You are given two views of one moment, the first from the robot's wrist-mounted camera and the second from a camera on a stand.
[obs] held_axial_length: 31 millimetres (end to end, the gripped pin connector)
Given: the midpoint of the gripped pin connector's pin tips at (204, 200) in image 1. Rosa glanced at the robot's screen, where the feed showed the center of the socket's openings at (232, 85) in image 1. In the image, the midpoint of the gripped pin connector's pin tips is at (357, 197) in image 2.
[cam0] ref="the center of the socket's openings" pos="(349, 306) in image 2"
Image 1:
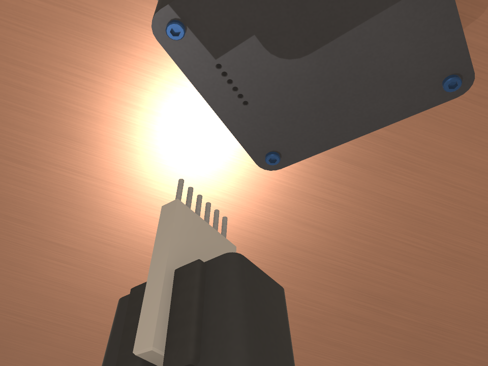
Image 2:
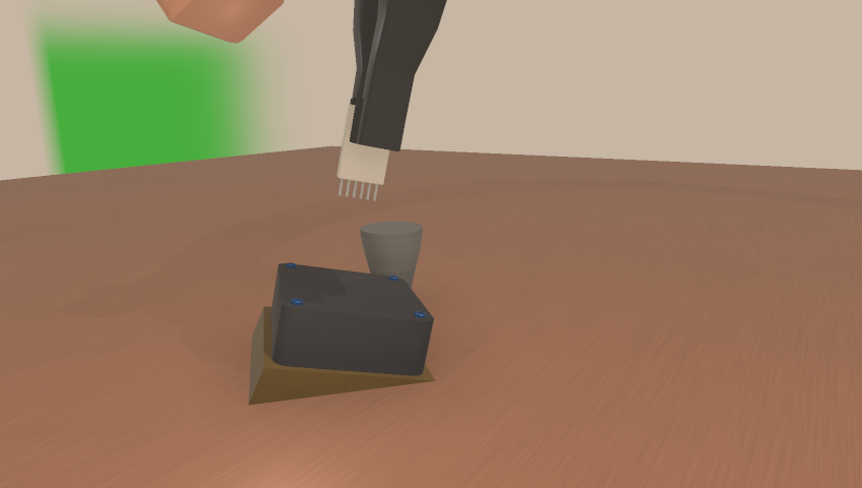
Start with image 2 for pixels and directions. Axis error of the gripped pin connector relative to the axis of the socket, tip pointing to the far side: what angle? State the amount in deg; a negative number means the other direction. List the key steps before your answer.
If it were straight, the gripped pin connector would be seen about 83° from end-on
It's seen about 82° from end-on
Its rear end leans 83 - 82 = 1° to the near side, so its tip points to the far side
Answer: 1
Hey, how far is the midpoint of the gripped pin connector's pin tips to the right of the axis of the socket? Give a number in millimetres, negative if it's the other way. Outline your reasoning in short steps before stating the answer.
Tip at (357, 197), socket at (349, 306)
Gap along the axis ≈ 40.9 mm
Pushed straight in, it lands at (338, 306)
Its miss has a component of 10.9 px left
Scale that way ≈ 2.73 px/mm
Offset = 10.9 / 2.73 = 4.0 mm
Answer: -4.0
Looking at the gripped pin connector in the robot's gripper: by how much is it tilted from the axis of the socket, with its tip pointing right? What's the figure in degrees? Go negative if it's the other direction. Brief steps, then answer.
Tip at (357, 197)
10 mm back along its center line: (361, 170)
If it were straight, that would be at (361, 170)
The difference has a component of 0.0 px right
At about 2.87 px/mm, that's 0.0 / 2.87 = 0.0 mm
Its rear end leans asin(0.0 / 10) = 0° that way
Answer: 0
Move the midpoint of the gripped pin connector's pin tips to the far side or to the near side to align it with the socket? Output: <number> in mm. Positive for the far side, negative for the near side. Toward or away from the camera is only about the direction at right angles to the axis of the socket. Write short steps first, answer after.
Image 2: tip at (357, 197), socket at (349, 306)
Image 1: tip at (204, 200), socket at (232, 85)
Let g be the gap along the axis, d the offset away from image 2's camera, and s the offset to the right in image 2
s ≈ -4.0 mm
In image 2 it looks 38.2 mm out along the axis: 0.95 g + 0.3 d = 38.2
In image 1 it looks -4.2 mm across the axis (right is positive): 0.91 d + 0.41 s = -4.2
Solving: g = 41.1 mm, d = -2.8 mm
Answer: 2.8
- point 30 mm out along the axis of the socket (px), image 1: (228, 169)
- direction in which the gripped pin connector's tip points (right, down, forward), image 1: [0.03, -0.73, 0.68]
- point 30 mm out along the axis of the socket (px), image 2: (363, 228)
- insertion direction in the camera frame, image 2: [-0.19, 0.97, 0.18]
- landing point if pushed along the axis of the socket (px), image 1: (216, 76)
